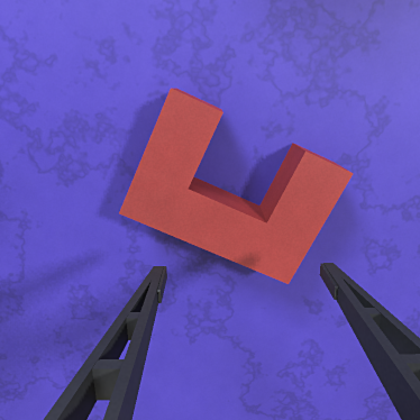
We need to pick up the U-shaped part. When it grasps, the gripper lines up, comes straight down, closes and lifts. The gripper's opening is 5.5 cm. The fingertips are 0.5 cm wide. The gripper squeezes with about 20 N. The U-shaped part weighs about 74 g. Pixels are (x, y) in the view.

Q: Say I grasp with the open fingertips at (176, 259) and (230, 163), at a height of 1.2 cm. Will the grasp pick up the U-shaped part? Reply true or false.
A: true
